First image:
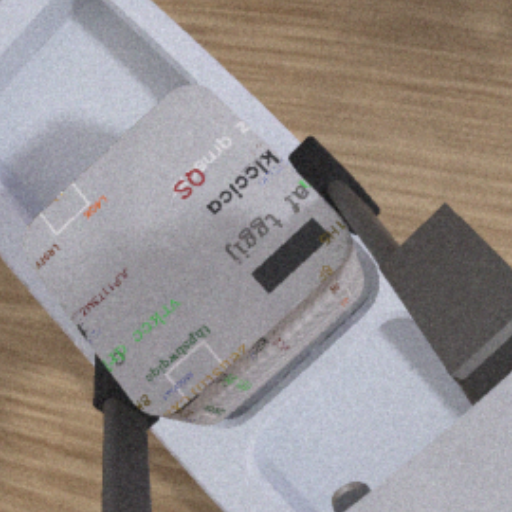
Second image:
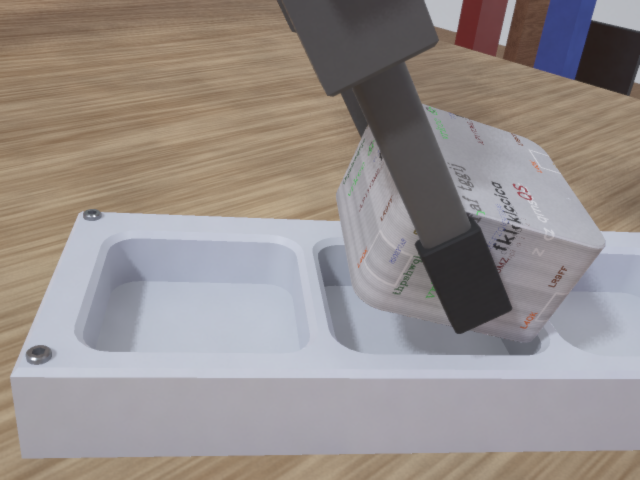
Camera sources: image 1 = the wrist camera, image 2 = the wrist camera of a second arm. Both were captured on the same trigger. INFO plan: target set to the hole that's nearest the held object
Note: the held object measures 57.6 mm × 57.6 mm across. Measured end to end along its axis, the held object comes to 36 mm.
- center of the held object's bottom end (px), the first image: (218, 279)
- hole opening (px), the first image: (226, 279)
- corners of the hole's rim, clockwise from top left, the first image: (229, 121), (386, 284), (221, 434), (79, 274)
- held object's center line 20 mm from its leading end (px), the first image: (195, 259)
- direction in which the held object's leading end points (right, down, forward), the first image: [0.37, 0.26, 0.89]
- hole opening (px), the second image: (422, 289)
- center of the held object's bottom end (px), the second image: (429, 261)
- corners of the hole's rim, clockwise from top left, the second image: (315, 239), (483, 244), (553, 351), (340, 349)
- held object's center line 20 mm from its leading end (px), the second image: (460, 209)
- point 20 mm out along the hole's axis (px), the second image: (433, 233)
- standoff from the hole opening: 10 mm
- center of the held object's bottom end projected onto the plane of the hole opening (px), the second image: (423, 289)
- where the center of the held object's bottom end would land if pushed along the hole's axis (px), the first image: (226, 278)
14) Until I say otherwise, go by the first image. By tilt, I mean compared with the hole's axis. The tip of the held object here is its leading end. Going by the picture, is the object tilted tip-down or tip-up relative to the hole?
tip-down
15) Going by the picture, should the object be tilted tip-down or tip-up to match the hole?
tip-up
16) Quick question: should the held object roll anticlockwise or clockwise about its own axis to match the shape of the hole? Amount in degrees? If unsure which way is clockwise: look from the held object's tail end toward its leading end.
0 degrees
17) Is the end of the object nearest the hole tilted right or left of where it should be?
right
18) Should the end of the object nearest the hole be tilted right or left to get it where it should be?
left
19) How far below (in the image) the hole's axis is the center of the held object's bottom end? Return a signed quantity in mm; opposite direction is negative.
0
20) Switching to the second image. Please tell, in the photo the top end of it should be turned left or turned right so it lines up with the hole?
left
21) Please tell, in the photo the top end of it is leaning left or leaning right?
right
